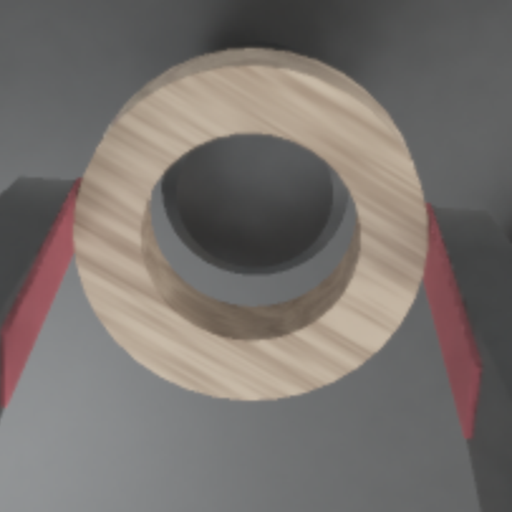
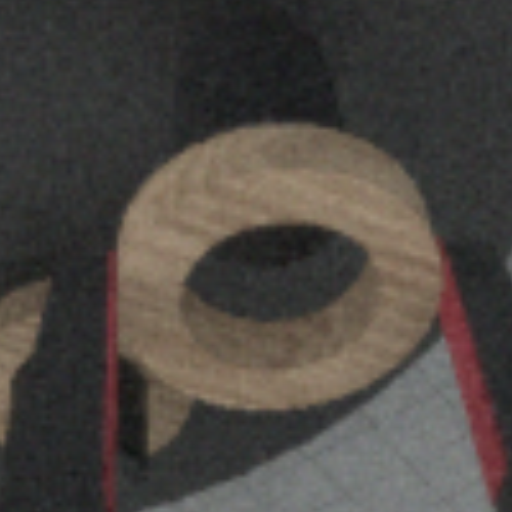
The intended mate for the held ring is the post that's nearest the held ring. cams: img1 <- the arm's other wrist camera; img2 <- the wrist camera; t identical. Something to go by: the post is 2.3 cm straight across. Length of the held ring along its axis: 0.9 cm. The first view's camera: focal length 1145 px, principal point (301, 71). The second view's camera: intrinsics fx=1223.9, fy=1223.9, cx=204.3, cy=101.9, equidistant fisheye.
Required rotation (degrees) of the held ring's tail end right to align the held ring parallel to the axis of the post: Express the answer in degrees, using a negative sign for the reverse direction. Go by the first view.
0

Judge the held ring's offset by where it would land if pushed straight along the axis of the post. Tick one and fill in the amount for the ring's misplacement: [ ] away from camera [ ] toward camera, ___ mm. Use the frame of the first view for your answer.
Toward camera, 1.2 mm

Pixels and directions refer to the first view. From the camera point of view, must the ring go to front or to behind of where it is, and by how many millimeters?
To behind, 1.2 mm

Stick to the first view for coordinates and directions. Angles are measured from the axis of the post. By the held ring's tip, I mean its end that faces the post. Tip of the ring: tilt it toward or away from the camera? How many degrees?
Toward, 2°

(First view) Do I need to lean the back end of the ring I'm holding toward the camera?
No.

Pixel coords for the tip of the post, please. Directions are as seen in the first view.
(254, 195)

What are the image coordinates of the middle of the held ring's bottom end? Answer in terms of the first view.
(253, 210)

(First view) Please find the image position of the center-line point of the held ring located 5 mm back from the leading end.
(252, 226)

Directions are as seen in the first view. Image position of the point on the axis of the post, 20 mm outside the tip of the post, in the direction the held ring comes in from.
(249, 269)

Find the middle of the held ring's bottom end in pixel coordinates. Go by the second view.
(274, 251)

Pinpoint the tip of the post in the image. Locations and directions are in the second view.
(269, 207)

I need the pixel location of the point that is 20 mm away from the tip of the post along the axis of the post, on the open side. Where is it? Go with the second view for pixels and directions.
(284, 312)

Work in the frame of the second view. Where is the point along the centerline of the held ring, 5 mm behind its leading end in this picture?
(278, 279)

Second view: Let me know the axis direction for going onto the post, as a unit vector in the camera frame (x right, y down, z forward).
[-0.04, -0.52, 0.85]

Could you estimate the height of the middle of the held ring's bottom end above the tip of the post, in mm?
7.4 mm

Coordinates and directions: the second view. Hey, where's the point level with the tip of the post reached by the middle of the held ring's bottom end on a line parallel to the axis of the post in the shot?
(269, 215)

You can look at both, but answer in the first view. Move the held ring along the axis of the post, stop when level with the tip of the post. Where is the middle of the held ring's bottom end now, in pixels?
(255, 186)
